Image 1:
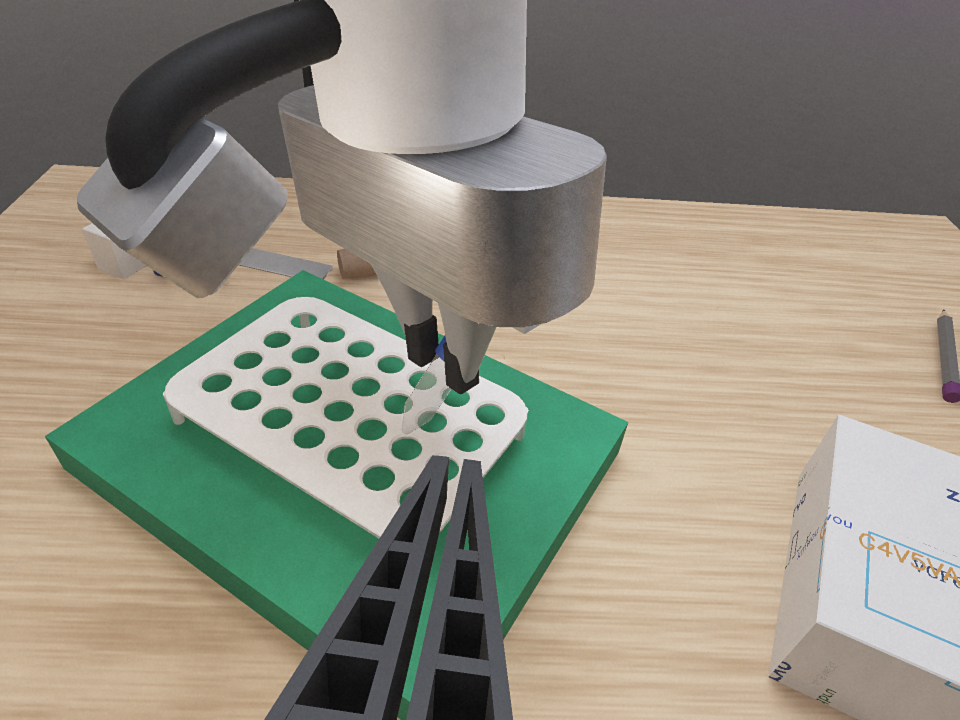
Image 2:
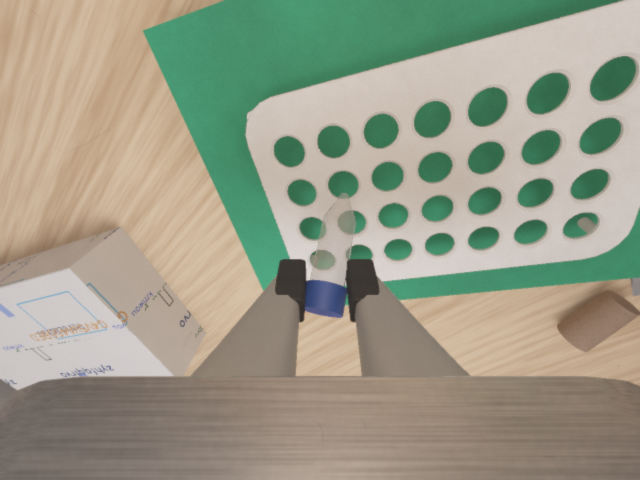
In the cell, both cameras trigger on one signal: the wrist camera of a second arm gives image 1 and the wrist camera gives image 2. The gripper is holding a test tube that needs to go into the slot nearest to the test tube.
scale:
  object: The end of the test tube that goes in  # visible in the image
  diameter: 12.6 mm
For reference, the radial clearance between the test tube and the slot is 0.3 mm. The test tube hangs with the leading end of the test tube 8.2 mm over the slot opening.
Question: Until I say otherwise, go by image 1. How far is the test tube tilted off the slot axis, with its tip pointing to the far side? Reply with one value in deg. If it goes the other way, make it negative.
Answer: -18
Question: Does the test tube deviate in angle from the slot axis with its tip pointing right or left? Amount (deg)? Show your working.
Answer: Tip at (404, 432)
30 mm back along its center line: (441, 375)
If it were straight, that would be at (403, 380)
The difference has a component of 39.0 px right
At about 2.57 px/mm, that's 39.0 / 2.57 = 15.2 mm
Its tail end leans asin(15.2 / 30) = 30° that way, so its tip points left
=> Left, 30°
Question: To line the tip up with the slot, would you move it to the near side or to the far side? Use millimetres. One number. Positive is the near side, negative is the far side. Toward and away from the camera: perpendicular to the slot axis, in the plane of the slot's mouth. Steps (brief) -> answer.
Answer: Image 1: tip at (404, 432), slot at (406, 446)
Image 2: tip at (344, 195), slot at (343, 186)
Let g be the gap along the axis, d the offset away from image 1's camera, and s the offset to the right in image 1
s ≈ -0.7 mm
In image 1 it looks 5.9 mm out along the axis: 0.64 g + 0.77 d = 5.9
In image 2 it looks 1.1 mm across the axis (right is positive): 0.84 d - 0.54 s = 1.1
Solving: g = 8.2 mm, d = 0.9 mm
=> 0.9
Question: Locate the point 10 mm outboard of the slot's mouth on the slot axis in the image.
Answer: (406, 430)
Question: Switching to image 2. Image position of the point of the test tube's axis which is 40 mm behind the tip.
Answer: (325, 292)
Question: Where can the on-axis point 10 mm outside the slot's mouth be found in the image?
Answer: (341, 197)
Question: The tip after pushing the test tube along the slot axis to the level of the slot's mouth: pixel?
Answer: (345, 186)
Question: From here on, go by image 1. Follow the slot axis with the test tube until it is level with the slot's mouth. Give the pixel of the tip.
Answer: (405, 445)
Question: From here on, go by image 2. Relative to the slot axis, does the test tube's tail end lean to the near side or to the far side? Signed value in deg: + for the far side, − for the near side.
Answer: 35
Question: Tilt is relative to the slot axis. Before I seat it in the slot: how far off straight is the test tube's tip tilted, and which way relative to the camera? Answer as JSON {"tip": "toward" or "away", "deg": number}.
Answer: {"tip": "toward", "deg": 35}
